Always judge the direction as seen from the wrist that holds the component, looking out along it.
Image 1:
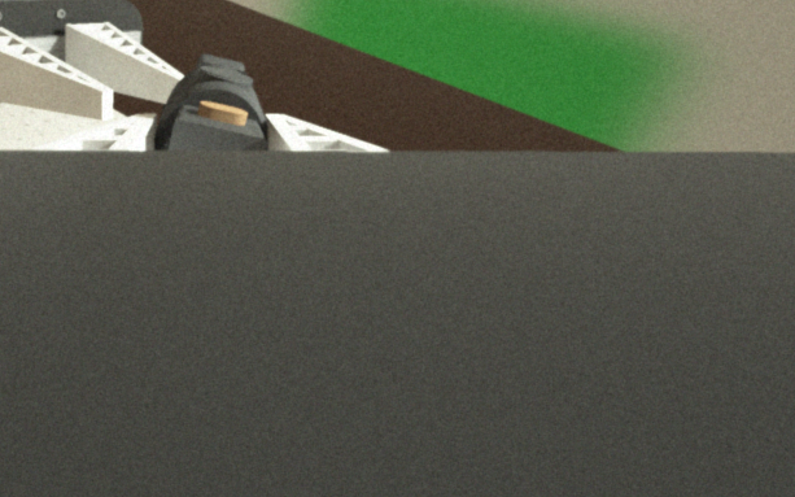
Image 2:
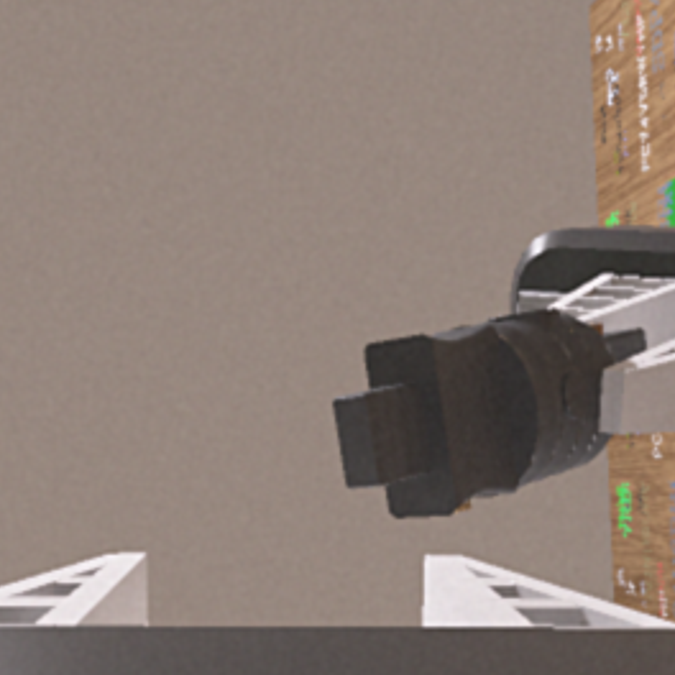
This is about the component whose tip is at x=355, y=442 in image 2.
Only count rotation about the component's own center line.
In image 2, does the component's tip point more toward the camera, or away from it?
toward

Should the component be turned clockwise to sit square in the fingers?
no

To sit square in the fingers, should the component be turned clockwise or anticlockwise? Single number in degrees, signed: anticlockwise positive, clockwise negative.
13
